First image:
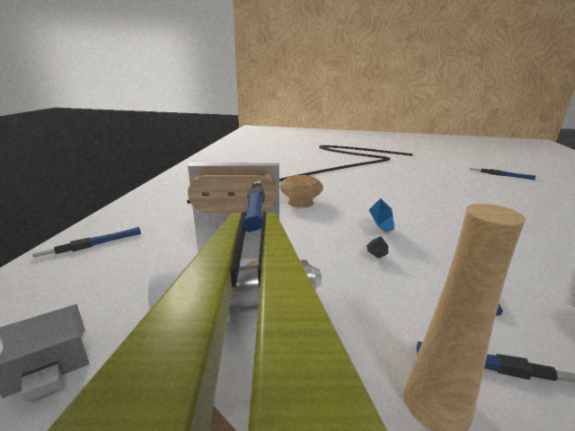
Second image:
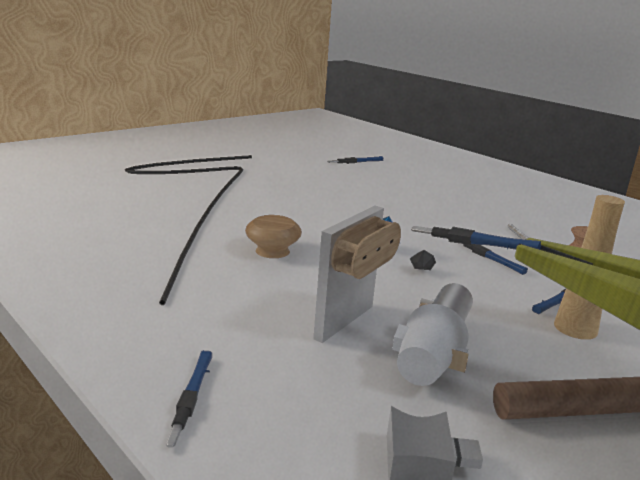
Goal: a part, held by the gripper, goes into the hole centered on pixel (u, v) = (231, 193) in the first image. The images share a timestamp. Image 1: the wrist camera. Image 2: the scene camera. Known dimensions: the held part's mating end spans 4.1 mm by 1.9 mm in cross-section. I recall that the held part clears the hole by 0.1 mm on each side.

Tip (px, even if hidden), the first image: [257, 182]
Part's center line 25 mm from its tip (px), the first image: [256, 193]
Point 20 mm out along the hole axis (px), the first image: [226, 207]
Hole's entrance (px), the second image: [378, 249]
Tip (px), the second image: [412, 228]
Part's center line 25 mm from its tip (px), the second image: [454, 234]
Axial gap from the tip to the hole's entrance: 11 mm
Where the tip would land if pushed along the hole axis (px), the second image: [395, 223]
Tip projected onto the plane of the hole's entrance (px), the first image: [258, 176]
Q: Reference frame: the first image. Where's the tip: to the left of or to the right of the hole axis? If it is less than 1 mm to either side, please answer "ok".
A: Right
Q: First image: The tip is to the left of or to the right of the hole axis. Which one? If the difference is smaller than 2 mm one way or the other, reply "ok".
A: Right
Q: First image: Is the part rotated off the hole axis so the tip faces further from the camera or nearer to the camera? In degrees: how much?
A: Further, 8°
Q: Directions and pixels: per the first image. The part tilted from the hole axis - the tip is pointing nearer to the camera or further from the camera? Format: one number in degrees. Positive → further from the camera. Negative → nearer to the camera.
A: 8
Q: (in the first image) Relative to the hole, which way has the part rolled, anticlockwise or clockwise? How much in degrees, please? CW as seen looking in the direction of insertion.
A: Can't tell exactly from this view: somewhere between 13° clockwise and 22° anticlockwise. A closer look or another angle would help.
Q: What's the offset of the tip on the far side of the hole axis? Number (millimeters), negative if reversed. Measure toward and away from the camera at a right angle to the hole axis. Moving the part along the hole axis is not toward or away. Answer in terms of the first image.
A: -15
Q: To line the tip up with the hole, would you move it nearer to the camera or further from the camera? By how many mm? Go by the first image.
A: Further, 15 mm
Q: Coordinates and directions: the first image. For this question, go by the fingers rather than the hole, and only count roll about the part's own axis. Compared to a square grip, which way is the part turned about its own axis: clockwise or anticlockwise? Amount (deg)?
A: Unclear from this view: somewhere between 10° anticlockwise and 44° anticlockwise. I'd look again from closer, or from another side.
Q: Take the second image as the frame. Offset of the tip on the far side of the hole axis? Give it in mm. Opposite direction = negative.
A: 10
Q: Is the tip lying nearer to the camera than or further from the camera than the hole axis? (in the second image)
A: Further
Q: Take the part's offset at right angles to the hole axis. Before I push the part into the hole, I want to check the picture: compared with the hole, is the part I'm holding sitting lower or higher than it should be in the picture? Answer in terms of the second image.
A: higher
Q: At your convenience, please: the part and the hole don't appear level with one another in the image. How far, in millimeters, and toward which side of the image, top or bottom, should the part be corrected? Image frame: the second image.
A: Toward the bottom, 17 mm
